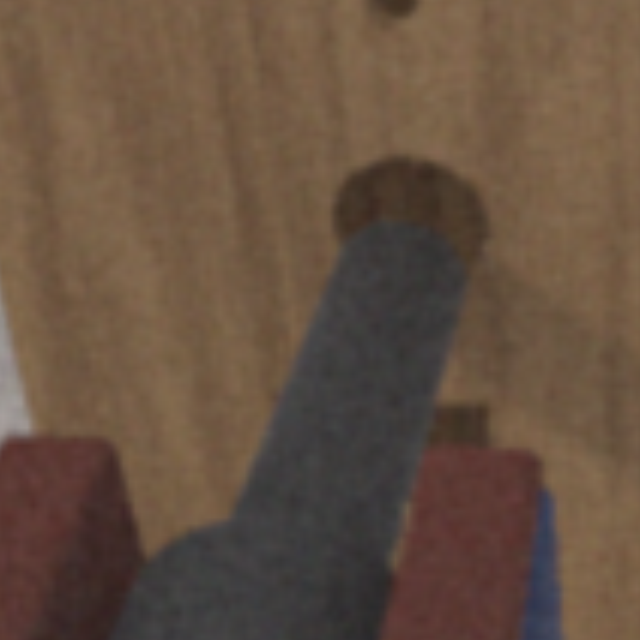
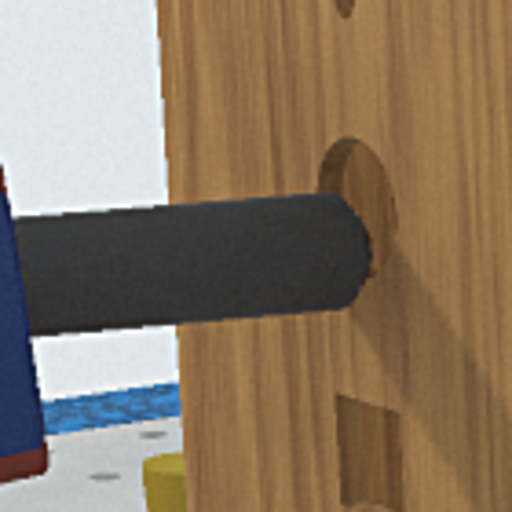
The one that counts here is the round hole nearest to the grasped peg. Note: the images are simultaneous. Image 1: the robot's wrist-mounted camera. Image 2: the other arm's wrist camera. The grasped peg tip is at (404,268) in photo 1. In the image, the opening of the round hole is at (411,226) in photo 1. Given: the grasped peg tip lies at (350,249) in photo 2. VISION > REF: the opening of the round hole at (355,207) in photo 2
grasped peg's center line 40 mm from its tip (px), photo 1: (291,598)
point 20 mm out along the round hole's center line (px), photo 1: (363,372)
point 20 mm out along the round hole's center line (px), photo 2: (150,232)
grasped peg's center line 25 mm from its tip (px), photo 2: (93,271)
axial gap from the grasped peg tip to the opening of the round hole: 0 mm
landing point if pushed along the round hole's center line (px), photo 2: (353,249)
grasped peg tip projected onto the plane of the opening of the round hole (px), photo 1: (405,266)
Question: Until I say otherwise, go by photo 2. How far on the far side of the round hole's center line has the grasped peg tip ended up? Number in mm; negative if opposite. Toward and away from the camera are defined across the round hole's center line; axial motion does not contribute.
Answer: 1
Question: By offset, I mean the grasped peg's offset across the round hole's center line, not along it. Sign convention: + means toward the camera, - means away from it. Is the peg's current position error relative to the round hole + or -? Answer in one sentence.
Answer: The error is -.
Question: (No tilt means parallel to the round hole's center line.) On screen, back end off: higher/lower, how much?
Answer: Higher, 2°
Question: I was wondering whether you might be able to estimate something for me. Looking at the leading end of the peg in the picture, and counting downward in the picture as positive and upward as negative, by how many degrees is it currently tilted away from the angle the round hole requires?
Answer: +2°
